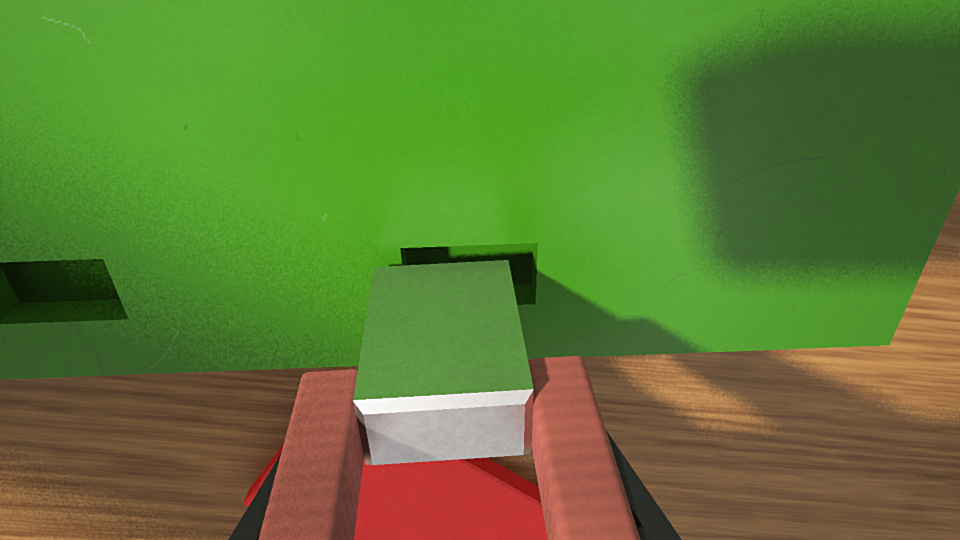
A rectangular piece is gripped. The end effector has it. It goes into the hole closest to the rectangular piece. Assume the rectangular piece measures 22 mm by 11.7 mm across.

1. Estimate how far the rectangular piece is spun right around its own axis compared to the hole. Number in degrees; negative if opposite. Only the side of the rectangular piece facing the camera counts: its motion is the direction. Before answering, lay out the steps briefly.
Across its leading end, its midline runs from x=385, y=291 to x=500, y=285
Matched to the hole, that would run from x=385, y=291 to x=500, y=285
So it's rolled about 0°
Answer: 0
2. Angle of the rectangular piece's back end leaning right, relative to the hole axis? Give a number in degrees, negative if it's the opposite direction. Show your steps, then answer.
Leading end at x=443, y=288
30 mm back along its center line: x=446, y=421
If it were straight, that would be at x=438, y=420
The difference has a component of 7.6 px right
At about 7.77 px/mm, that's 7.6 / 7.77 = 1.0 mm
Its back end leans asin(1.0 / 30) = 2° that way, so its leading end points left
Answer: 2
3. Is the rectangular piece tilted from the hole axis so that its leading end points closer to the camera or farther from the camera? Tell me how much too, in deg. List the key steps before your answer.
If it were straight, the rectangular piece would be seen about 35° from end-on
It's seen about 35° from end-on
Its back end leans 35 - 35 = 0°
Answer: 0 degrees
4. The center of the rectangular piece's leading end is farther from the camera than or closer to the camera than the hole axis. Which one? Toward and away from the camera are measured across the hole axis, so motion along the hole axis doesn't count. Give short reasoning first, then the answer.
Leading end at x=443, y=288, hole at x=470, y=277
Gap along the axis ≈ 1.6 mm
Pushed straight in, it lands at x=443, y=283
Its miss has a component of 6.5 px farther from the camera
Scale that way ≈ 4.82 px/mm
Offset = 6.5 / 4.82 = 1.3 mm
Answer: farther
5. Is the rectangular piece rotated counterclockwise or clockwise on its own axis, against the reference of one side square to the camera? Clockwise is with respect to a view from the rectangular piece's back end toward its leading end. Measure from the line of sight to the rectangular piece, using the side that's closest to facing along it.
counterclockwise
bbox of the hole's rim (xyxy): [400, 243, 537, 309]
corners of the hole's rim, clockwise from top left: x=400, y=248, x=537, y=243, x=535, y=304, x=406, y=309
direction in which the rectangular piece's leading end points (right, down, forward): [-0.06, -0.54, 0.84]
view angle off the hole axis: 33 degrees
